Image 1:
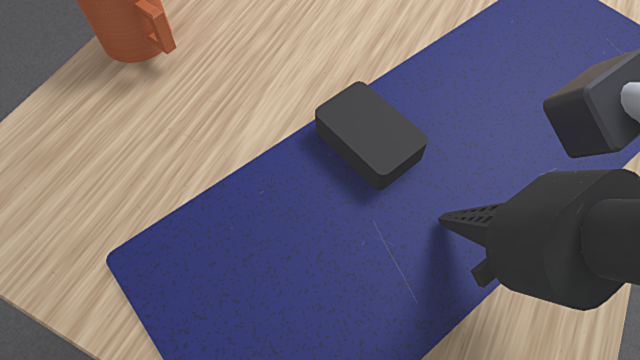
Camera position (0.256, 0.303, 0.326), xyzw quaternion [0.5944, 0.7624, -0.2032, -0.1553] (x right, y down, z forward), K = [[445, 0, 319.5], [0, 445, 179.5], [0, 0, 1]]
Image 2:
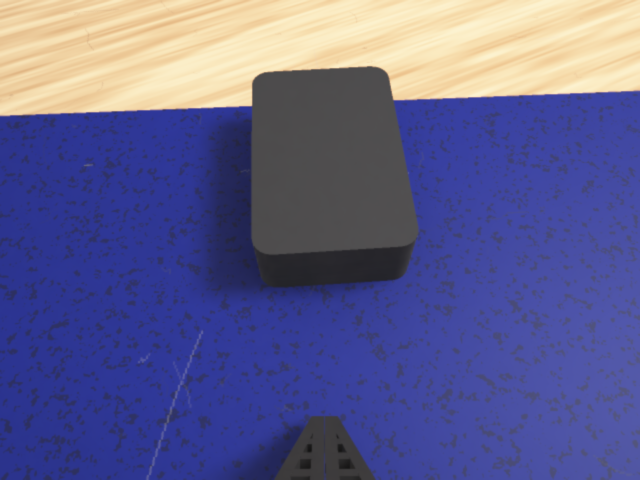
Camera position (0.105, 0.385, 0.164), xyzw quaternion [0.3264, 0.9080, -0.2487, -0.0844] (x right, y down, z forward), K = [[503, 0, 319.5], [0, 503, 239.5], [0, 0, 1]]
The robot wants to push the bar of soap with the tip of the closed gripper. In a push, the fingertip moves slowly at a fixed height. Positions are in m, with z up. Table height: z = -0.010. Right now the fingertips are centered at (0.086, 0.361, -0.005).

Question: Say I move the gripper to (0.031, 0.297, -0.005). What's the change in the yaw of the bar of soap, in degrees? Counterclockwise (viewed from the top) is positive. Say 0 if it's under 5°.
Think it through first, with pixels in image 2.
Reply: The push goes from (324, 427) to (327, 208).
In image 2, it goes mostly up.
The center of mass is at (327, 170). Projected to the push's height, it's at (327, 182).
The push's line passes through the center of mass.
Pushing up, through the center of mass, slides it with almost no turn.
Answer: 0
